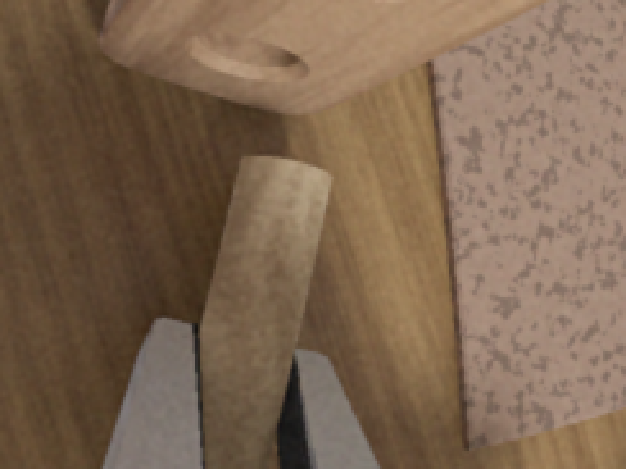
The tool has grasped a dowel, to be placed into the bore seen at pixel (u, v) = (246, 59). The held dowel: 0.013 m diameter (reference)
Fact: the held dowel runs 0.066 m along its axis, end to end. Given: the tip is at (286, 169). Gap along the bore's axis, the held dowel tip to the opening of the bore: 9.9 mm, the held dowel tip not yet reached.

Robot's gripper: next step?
Move the dowel 8.4 mm to the left and 14.8 mm toward the viewer. Then guide it straight in.
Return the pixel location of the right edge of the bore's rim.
(297, 70)
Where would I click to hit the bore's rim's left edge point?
(195, 48)
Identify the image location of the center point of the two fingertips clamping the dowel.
(234, 348)
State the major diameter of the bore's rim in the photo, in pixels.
105 px
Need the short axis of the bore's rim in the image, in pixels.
32 px
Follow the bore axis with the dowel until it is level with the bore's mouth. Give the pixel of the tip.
(300, 103)
